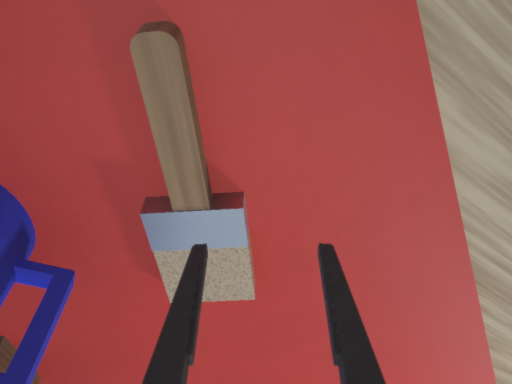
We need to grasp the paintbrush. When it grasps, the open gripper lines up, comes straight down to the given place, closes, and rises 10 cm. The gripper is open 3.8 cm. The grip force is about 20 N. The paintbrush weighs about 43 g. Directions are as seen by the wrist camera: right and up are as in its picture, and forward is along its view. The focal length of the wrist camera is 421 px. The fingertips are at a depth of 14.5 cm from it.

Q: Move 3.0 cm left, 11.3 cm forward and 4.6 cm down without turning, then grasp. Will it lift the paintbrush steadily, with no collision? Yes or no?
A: No

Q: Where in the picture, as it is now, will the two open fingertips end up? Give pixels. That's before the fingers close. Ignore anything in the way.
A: (180, 299) and (241, 299)

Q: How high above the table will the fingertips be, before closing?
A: 0.4 cm

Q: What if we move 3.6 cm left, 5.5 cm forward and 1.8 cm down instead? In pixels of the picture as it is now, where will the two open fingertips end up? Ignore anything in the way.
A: (145, 270) and (224, 270)
